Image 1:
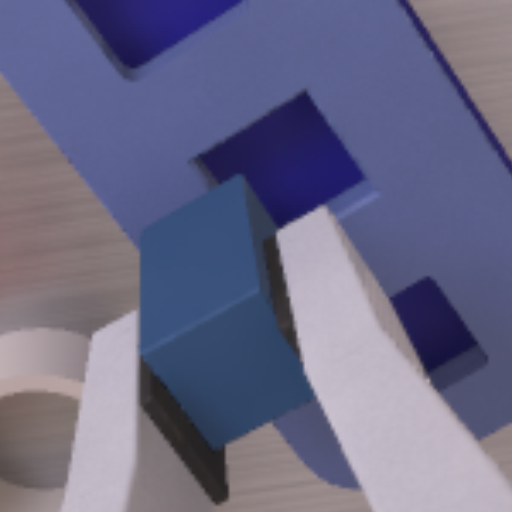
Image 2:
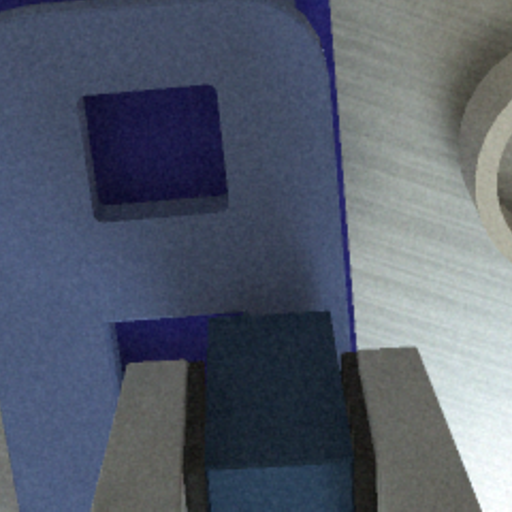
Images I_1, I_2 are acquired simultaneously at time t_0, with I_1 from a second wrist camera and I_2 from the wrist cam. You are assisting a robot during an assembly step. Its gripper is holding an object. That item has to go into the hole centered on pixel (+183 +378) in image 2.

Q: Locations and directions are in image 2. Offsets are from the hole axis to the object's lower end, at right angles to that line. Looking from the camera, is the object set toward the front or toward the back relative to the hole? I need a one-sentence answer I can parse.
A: It is set toward the front.
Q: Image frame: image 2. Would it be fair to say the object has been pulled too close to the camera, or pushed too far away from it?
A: pulled
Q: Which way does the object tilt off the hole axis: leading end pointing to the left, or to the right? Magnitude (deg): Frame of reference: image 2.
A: Left, 1 degree
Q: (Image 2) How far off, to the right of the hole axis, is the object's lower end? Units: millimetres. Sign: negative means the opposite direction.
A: 12.6
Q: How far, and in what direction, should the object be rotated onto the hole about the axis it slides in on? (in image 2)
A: 2 degrees counterclockwise
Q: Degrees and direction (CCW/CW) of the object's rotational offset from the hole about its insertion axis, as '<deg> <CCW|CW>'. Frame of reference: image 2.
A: 2 CW
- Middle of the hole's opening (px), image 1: [285, 178]
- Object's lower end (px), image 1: [221, 244]
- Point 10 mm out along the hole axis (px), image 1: [294, 211]
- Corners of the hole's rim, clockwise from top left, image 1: [193, 162], [306, 92], [376, 193], [265, 259]
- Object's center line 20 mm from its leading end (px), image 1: [230, 323]
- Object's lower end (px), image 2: [272, 364]
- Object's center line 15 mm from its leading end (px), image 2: [277, 435]
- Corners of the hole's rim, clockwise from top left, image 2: [108, 325], [243, 314], [256, 429], [125, 439]
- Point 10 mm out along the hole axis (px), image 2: [179, 423]
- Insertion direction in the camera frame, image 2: [0.01, -0.28, 0.96]
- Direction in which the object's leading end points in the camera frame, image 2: [0.00, -0.30, 0.96]
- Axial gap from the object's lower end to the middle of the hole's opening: 2.2 mm
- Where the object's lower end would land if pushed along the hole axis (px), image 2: [271, 355]
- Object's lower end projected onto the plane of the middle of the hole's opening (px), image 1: [219, 236]
